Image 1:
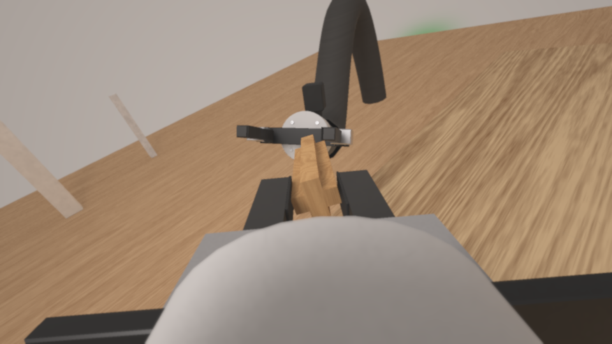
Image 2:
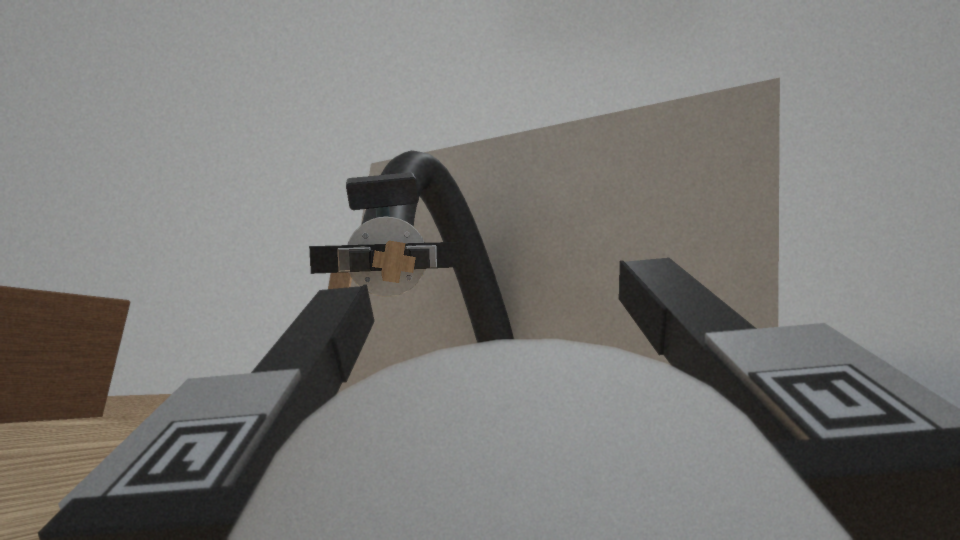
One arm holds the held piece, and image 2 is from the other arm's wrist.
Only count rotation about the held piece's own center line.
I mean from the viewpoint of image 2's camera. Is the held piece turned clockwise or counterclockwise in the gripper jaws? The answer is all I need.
Clockwise
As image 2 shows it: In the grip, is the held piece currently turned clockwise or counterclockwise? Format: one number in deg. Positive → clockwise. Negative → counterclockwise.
11
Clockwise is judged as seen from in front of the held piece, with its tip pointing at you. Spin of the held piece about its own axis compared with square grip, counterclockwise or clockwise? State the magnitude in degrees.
Clockwise, 11 degrees
